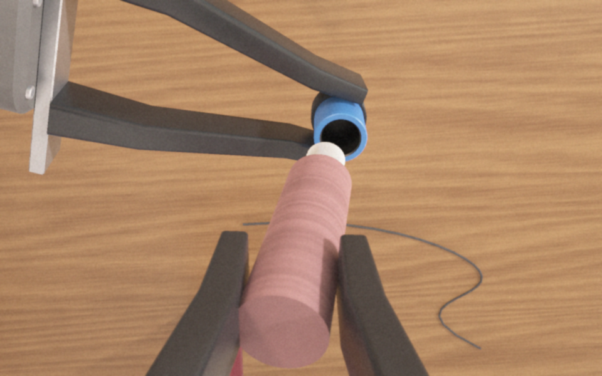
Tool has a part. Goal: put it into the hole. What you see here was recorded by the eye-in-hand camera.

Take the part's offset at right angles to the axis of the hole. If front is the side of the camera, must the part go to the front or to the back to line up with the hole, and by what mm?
To the front, 3.7 mm.

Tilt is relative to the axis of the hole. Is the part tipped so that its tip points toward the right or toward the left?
Its tip points toward the right.

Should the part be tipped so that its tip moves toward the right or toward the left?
Its tip should move toward the left.

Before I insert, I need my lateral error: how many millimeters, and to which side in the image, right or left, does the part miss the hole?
6.2 mm, left

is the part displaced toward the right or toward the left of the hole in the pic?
toward the left
